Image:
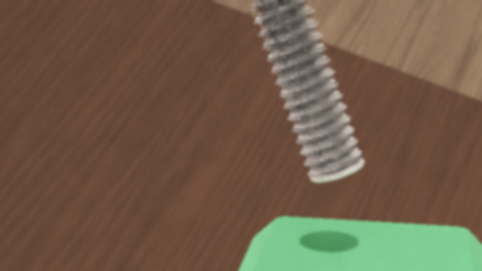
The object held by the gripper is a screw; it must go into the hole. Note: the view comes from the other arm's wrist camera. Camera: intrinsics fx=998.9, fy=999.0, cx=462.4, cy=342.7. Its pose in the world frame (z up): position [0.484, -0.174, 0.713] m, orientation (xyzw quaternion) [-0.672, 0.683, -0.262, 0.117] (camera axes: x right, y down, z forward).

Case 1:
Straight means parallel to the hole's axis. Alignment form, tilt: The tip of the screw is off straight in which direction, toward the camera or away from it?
The tip is off straight by 3.4° toward the camera.
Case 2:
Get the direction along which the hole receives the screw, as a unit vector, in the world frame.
[-0.53, -0.05, -0.84]
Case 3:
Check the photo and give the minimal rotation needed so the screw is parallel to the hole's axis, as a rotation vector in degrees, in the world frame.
[17, -4, -10]
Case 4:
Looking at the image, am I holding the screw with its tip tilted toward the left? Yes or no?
No
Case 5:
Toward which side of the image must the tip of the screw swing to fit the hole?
Left
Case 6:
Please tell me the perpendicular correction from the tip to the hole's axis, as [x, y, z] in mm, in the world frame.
[-0.8, 0.8, 0.4]
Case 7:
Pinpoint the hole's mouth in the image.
(329, 241)
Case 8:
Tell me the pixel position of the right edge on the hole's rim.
(359, 242)
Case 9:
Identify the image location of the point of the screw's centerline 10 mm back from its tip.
(304, 76)
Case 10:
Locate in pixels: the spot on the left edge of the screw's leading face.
(311, 180)
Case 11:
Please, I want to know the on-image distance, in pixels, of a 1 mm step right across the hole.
9.6
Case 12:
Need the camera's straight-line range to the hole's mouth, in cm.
10.6 cm
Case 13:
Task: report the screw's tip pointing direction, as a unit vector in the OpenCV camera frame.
[0.27, 0.87, 0.41]
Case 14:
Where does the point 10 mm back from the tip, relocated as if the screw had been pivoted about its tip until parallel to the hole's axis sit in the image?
(339, 73)
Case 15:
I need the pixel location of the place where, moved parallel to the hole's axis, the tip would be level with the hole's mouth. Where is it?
(336, 238)
